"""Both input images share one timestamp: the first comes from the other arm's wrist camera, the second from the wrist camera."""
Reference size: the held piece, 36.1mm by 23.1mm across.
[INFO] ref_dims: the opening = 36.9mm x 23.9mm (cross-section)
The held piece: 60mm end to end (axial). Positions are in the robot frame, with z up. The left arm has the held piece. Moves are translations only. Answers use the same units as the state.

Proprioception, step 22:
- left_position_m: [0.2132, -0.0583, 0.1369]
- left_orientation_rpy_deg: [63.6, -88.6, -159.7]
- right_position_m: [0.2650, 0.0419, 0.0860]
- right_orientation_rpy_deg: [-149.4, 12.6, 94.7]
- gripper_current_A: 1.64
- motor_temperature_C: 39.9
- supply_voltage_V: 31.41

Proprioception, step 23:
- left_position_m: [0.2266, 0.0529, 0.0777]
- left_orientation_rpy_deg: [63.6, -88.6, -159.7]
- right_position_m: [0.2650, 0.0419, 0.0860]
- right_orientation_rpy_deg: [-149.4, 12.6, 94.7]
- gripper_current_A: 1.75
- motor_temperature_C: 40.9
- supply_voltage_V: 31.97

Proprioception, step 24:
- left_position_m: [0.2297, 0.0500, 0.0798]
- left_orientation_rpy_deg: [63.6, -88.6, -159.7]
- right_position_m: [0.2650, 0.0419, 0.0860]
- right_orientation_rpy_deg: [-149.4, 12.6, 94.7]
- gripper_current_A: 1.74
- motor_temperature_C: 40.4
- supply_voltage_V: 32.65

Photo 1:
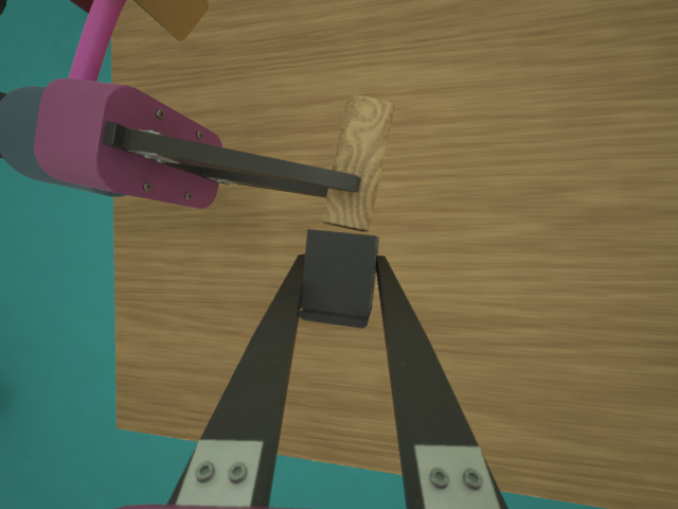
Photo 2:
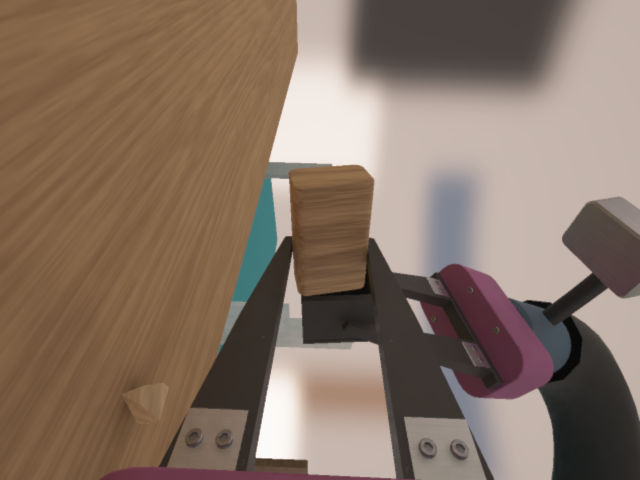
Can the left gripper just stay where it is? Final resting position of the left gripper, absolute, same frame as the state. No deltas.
[0.2297, 0.0500, 0.0798]
